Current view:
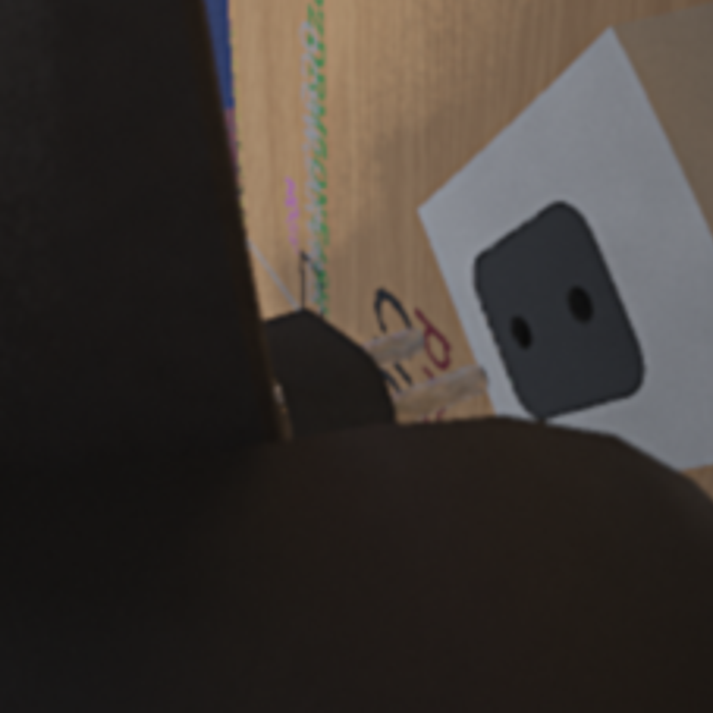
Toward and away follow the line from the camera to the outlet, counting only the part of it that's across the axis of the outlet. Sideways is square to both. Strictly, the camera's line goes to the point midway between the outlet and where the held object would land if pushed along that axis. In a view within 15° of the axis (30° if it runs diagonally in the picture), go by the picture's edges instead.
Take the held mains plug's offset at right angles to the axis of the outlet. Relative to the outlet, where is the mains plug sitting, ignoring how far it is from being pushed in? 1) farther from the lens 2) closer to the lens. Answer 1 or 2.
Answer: 2
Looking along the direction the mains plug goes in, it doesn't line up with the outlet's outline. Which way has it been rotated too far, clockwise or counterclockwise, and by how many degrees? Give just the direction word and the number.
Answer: clockwise 28
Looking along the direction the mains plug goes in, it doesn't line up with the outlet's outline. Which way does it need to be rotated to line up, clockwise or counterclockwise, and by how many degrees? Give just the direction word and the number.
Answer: counterclockwise 28
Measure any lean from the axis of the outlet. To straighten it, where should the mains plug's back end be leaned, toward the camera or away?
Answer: It should be leaned toward the camera.
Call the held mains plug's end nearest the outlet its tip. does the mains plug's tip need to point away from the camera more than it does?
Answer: yes
